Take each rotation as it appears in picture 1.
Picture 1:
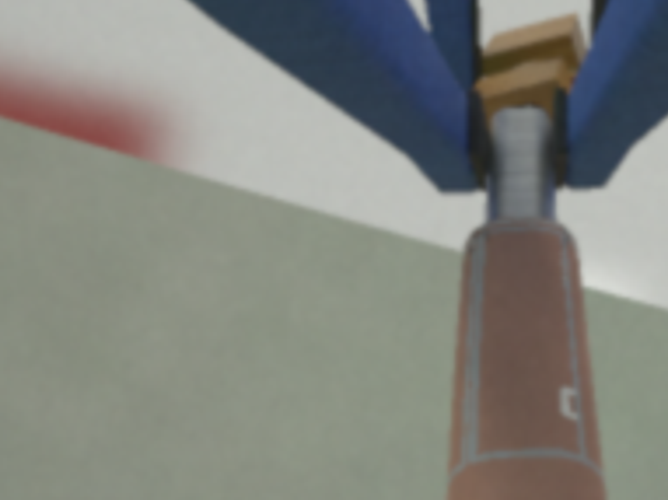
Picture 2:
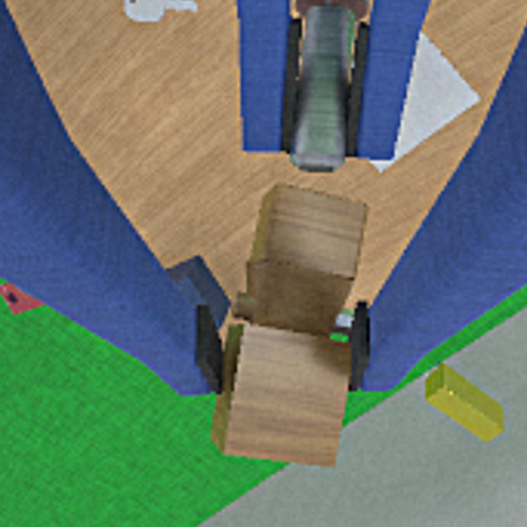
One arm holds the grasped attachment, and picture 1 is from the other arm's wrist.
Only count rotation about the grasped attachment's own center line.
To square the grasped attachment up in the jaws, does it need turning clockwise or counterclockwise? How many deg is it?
14° clockwise
